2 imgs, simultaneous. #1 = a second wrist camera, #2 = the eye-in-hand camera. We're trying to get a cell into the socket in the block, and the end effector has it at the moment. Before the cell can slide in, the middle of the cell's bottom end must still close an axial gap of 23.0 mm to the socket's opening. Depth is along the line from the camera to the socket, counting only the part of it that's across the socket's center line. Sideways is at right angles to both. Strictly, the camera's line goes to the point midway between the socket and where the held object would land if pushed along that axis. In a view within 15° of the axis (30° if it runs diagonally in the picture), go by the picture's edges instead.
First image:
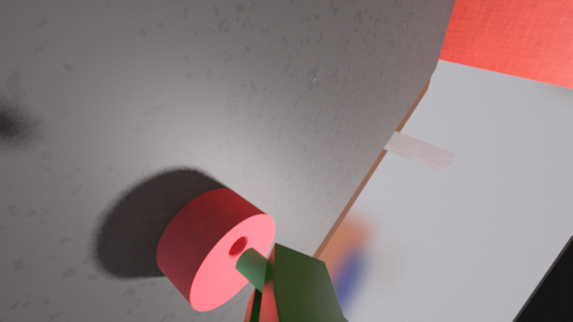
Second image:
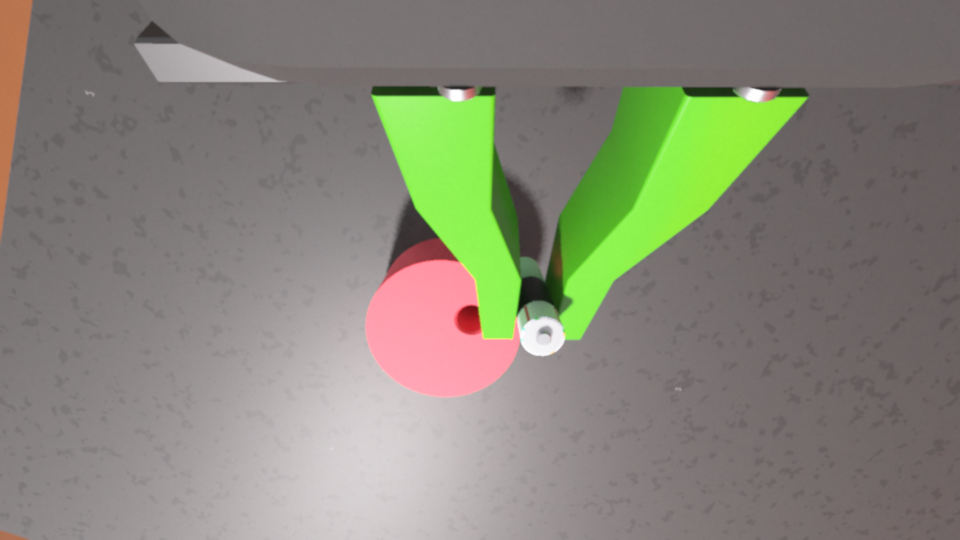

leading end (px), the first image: [244, 258]
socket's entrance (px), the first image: [238, 247]
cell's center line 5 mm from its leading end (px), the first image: [253, 265]
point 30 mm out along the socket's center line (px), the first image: [279, 281]
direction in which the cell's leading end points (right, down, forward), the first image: [-0.77, -0.42, 0.48]
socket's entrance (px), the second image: [471, 319]
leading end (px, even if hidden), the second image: [523, 271]
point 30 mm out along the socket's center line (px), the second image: [469, 359]
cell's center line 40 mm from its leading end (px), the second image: [540, 328]
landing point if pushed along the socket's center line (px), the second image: [518, 250]
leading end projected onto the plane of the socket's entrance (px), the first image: [208, 227]

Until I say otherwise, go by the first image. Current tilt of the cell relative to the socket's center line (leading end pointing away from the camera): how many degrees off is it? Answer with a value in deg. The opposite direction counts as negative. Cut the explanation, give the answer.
1

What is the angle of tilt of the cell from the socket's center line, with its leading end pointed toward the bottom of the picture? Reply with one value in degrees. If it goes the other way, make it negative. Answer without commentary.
1

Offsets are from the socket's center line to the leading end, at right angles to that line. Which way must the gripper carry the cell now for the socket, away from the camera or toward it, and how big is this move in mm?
Away from the camera, 34.4 mm.

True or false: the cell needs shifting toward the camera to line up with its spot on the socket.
False
